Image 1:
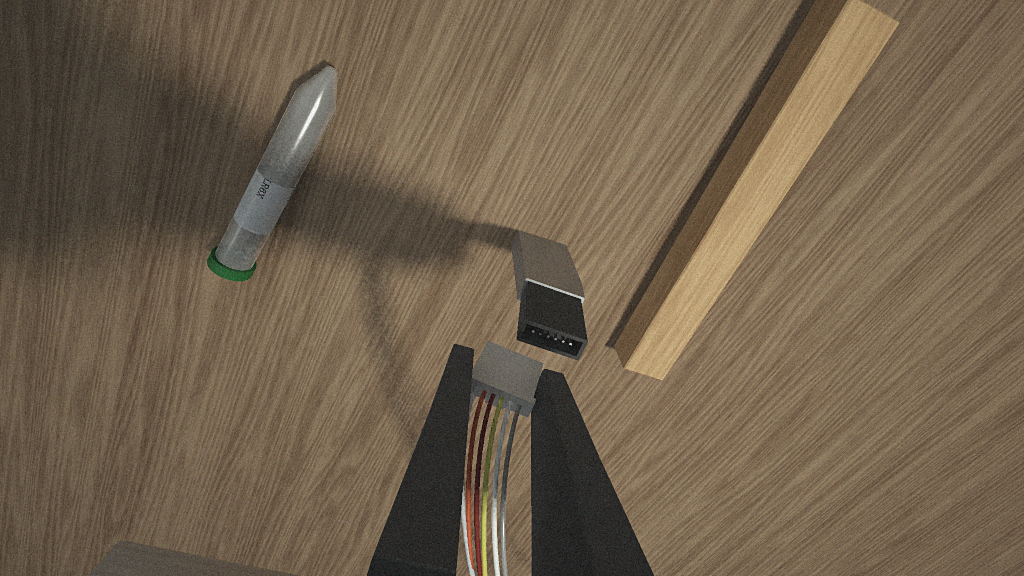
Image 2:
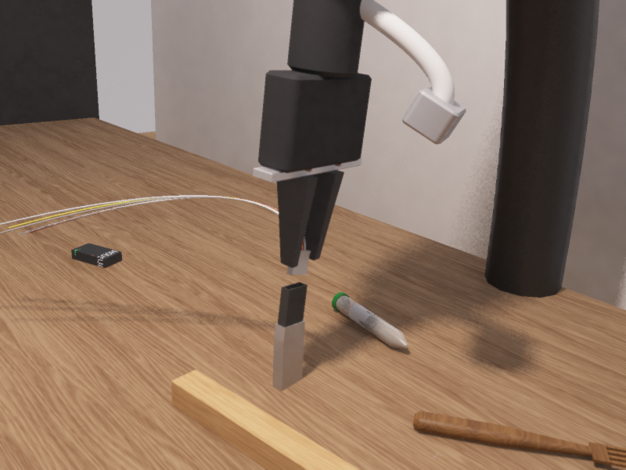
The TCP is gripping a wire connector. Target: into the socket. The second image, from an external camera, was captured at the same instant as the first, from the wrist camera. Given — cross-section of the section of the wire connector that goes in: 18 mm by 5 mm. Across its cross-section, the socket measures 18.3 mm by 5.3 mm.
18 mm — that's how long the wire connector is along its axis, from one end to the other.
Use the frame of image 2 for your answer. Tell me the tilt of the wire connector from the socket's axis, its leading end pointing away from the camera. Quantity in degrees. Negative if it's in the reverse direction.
-10

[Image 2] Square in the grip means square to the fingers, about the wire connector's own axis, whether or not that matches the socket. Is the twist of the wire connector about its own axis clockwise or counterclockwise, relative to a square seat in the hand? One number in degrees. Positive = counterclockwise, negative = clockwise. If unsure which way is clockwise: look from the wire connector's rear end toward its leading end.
+1

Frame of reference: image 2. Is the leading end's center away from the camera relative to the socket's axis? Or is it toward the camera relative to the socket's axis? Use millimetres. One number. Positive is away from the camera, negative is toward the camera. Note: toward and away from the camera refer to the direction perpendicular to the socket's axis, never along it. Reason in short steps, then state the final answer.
Image 2: leading end at [296, 274], socket at [294, 286]
Image 1: leading end at [513, 357], socket at [552, 340]
Let g be the gap along the axis, d the offset away from image 2's camera, and s the offset to the right in image 2
s ≈ 0.7 mm
In image 2 it looks 8.8 mm out along the axis: 0.94 g + 0.33 d = 8.8
In image 1 it looks -11.8 mm across the axis (right is positive): -0.96 d - 0.27 s = -11.8
Solving: g = 5.1 mm, d = 12.1 mm
=> +12.1
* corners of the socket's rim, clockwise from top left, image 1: [526, 323], [583, 342], [576, 356], [521, 337]
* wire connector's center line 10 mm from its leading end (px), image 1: [505, 378]
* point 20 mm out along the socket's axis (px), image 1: [553, 379]
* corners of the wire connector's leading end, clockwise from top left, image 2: [286, 274], [301, 273], [306, 274], [292, 275]
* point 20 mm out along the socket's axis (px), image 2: [297, 259]
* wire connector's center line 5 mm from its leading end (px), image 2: [297, 267]
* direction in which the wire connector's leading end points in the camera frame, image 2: [-0.12, 0.99, 0.07]
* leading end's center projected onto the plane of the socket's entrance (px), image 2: [296, 280]
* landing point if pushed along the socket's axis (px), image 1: [514, 348]

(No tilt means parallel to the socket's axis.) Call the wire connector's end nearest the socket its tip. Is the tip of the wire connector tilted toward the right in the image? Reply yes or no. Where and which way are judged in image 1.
yes

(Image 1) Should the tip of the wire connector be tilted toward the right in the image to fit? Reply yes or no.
no
